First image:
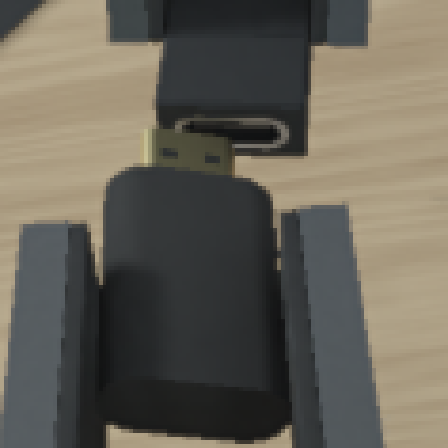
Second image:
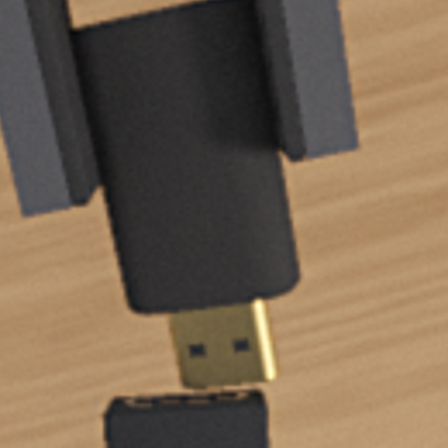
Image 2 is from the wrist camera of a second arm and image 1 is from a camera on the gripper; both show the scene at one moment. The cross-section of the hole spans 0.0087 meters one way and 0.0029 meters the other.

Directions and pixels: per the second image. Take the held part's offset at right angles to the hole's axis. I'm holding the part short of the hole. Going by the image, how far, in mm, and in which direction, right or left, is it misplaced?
3.7 mm, right
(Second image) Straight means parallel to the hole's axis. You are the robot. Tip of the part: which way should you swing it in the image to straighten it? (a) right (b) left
b
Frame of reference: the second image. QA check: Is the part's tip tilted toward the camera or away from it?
The tip is tilted 8° away from the camera.
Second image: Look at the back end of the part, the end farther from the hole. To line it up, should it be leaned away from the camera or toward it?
Away
